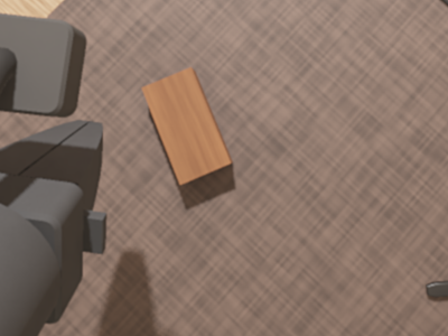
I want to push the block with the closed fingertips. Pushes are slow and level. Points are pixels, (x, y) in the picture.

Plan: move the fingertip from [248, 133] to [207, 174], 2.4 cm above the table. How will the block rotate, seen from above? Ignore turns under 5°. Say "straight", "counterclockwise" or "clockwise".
clockwise
